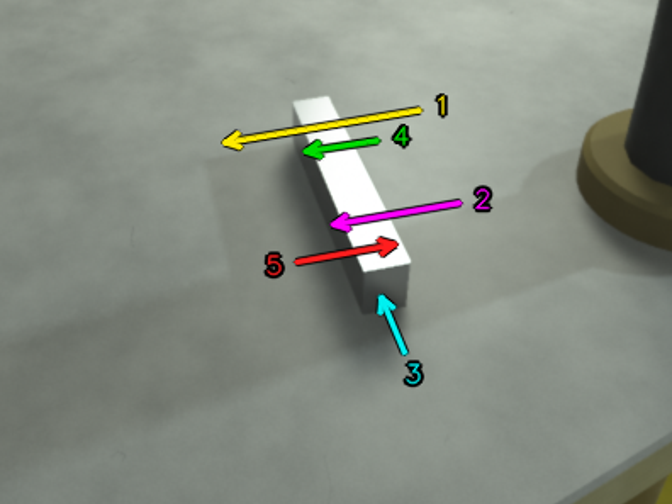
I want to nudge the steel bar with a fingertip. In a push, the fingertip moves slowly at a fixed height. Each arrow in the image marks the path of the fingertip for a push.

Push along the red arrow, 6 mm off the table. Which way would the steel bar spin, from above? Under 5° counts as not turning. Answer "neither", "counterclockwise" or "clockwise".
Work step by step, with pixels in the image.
The push goes from [297, 262] to [394, 244].
In the image, it goes mostly right.
The center of mass is at [343, 193]. Projected to the push's height, it's at [342, 204].
The push's line passes below the center of mass.
Pushing right, below the center of mass, turns it counterclockwise.
Answer: counterclockwise
